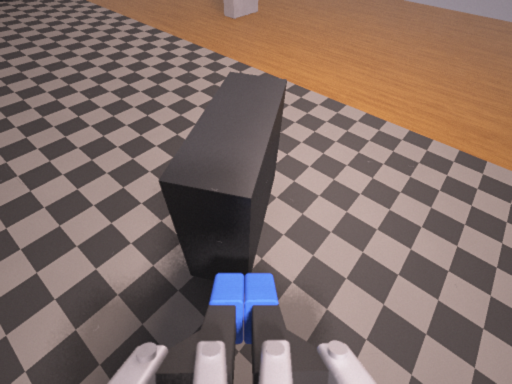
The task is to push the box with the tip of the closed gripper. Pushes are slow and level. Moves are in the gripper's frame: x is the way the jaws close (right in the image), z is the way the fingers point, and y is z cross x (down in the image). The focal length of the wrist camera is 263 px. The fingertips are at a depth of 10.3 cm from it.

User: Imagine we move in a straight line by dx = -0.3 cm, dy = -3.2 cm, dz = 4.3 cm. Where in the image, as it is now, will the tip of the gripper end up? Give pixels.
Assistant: (240, 190)

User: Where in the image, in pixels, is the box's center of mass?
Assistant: (238, 178)

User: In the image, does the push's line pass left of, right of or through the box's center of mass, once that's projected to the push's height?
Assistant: Through it

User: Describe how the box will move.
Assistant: It slides along with almost no turn.

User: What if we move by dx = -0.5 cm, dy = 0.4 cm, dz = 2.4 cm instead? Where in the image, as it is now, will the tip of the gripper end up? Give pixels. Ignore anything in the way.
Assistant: (234, 270)

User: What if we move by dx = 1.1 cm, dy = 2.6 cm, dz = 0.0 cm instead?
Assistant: (270, 349)
